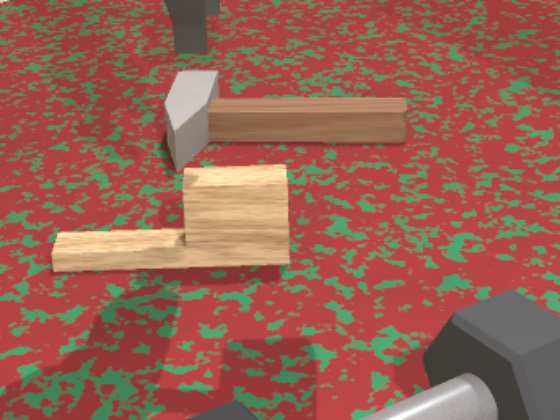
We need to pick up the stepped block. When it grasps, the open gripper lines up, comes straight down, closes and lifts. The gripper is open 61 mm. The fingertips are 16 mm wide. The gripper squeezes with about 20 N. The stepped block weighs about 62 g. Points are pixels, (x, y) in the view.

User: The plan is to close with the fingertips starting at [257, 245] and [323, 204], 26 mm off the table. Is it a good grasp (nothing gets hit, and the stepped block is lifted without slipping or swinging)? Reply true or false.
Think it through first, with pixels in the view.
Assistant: Way in: clear.
The fingers overlap it by 26 mm from their tips.
They meet a corner or a slope.
That's too steep for friction to hold.
Answer: false
